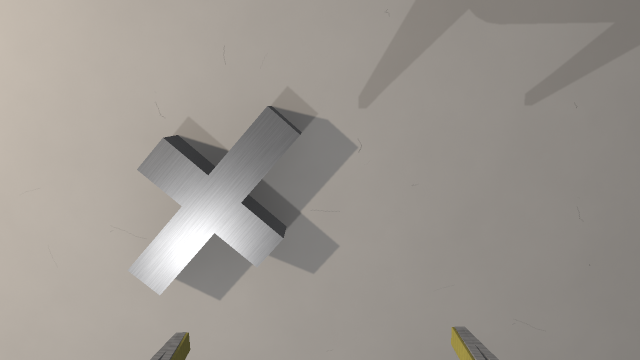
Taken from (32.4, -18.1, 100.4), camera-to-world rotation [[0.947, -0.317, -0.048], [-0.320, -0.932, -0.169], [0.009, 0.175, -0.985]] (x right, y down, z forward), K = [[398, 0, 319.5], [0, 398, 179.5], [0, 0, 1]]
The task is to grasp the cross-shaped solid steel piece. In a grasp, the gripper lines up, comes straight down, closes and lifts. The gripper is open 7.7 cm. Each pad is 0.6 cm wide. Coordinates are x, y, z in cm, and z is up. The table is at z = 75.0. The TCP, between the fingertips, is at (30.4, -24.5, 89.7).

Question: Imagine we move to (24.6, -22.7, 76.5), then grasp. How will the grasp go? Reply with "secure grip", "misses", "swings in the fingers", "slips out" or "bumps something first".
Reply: secure grip

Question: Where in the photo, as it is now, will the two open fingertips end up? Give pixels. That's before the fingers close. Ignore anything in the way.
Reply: (158, 222) and (282, 220)

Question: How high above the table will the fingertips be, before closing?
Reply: 1.5 cm
